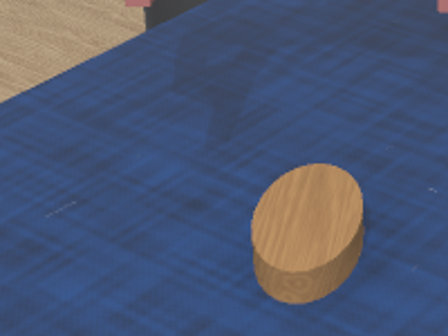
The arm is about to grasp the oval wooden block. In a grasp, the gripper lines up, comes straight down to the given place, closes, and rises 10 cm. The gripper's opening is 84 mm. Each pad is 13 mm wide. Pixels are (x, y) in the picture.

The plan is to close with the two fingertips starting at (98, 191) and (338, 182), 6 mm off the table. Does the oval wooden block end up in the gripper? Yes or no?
No
